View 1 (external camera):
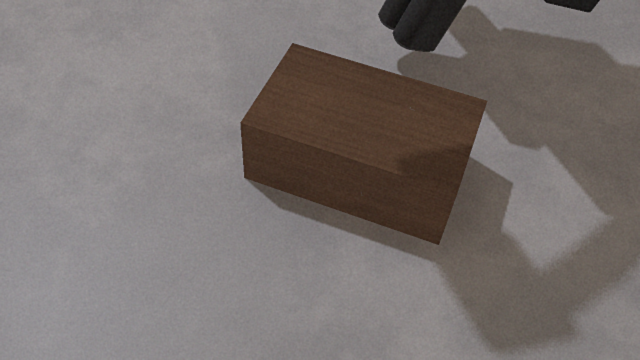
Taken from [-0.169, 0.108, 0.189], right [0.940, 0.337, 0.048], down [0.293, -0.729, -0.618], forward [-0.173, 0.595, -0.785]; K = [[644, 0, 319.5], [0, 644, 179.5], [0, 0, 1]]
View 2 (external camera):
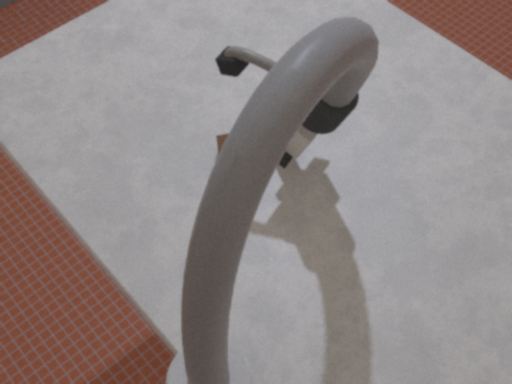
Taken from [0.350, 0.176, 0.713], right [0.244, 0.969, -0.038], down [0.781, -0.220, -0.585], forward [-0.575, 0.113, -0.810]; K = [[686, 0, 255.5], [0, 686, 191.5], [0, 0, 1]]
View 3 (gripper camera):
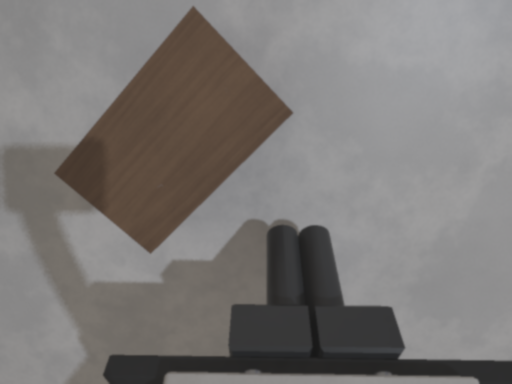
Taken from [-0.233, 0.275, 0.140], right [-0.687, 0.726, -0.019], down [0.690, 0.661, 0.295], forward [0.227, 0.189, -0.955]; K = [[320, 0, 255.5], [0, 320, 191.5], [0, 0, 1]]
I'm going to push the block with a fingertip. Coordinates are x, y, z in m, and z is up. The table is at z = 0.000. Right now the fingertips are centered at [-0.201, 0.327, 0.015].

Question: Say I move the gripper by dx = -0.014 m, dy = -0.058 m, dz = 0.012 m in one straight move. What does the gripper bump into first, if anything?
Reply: The block
